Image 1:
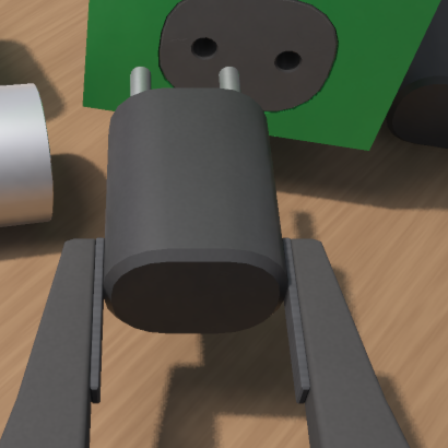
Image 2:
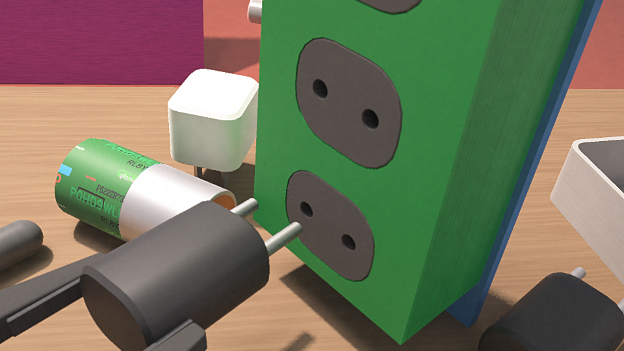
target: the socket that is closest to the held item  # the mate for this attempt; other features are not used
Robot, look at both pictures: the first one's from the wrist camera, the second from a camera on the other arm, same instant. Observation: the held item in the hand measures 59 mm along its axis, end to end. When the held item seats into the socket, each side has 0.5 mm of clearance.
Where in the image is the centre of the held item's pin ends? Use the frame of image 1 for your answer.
(184, 73)

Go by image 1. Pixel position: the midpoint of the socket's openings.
(246, 55)

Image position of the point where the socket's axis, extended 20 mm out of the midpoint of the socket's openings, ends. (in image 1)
(243, 116)

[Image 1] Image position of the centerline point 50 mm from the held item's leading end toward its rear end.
(193, 257)

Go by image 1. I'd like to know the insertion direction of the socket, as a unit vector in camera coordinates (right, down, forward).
[0.10, -0.80, 0.59]

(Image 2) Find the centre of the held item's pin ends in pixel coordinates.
(276, 215)

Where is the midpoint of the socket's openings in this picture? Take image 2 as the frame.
(326, 226)

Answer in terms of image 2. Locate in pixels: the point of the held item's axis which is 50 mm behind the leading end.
(143, 300)

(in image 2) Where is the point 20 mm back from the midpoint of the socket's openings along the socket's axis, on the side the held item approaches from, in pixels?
(278, 253)

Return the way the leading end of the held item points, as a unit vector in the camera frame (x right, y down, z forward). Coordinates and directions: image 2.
[0.66, -0.41, 0.64]

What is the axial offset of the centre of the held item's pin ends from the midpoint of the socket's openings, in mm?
9.5 mm

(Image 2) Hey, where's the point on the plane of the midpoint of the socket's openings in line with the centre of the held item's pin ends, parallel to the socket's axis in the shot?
(298, 203)

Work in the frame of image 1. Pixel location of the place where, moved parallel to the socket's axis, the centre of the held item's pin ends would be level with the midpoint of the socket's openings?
(187, 45)

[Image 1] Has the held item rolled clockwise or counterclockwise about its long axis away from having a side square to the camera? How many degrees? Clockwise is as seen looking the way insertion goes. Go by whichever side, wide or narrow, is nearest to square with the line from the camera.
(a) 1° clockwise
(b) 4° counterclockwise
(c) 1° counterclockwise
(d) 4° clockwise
d

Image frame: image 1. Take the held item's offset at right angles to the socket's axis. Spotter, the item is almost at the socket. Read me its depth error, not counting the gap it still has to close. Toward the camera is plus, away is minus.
+1.8 mm

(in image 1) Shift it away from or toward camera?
Away

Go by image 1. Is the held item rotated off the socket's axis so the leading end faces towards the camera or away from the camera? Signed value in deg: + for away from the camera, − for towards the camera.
-1

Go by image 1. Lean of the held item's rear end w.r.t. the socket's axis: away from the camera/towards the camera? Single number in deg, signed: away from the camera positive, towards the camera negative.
1

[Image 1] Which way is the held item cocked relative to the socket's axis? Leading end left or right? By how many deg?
left, 6°

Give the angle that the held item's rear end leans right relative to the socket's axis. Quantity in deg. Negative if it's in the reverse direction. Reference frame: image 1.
6

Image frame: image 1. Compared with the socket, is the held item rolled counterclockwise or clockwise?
counterclockwise

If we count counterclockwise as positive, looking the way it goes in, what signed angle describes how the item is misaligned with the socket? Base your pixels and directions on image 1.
6°
